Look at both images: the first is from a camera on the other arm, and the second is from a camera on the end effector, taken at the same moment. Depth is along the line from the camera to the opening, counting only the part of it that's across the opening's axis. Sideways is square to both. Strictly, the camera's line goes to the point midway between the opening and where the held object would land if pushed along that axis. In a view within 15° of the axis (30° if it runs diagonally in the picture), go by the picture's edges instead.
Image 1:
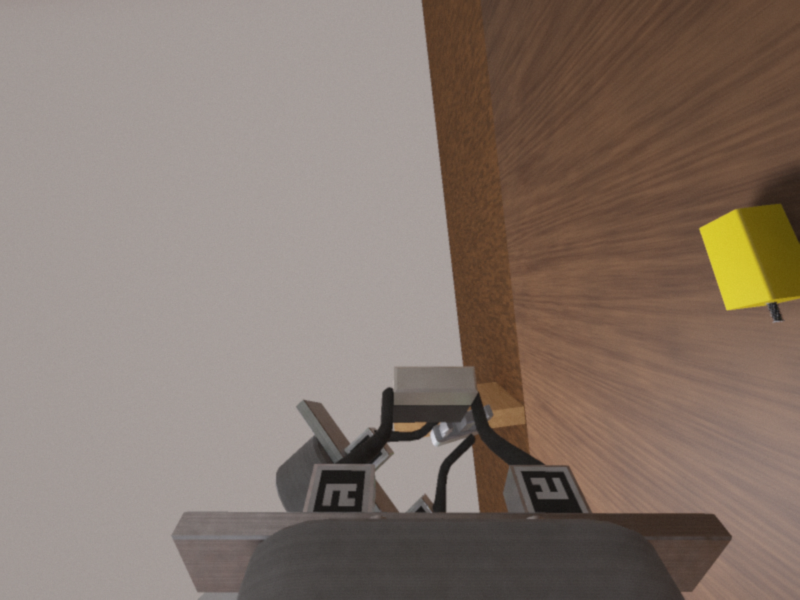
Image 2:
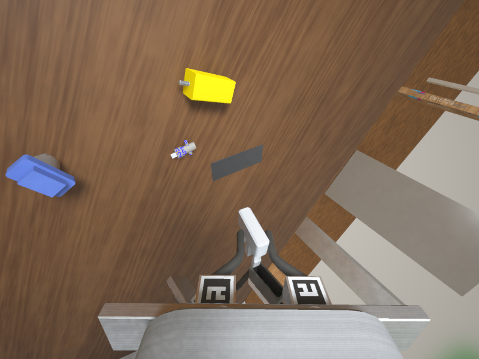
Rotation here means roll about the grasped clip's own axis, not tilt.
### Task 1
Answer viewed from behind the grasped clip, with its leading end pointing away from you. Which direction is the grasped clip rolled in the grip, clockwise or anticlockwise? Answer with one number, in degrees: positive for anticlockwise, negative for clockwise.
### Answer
24
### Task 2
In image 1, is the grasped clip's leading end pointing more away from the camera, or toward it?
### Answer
toward
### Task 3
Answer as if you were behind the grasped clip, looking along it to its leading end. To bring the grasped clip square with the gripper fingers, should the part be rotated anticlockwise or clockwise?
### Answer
clockwise
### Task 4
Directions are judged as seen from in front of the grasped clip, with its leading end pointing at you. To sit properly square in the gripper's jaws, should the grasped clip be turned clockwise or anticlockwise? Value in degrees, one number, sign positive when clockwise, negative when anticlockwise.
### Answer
-24
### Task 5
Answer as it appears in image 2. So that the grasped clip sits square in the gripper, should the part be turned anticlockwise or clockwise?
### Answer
clockwise
